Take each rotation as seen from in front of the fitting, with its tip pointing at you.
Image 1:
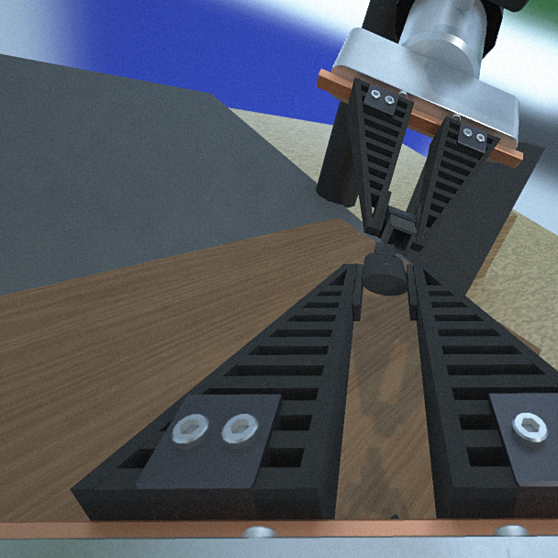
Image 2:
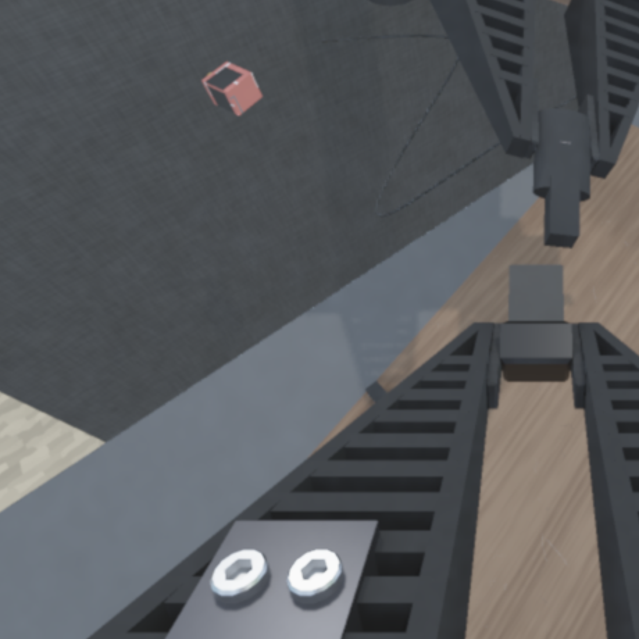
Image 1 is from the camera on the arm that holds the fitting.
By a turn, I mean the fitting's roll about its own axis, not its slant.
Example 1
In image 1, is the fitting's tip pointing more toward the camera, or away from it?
away

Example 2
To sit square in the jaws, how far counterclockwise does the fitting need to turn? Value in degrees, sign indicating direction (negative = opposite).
-9.9
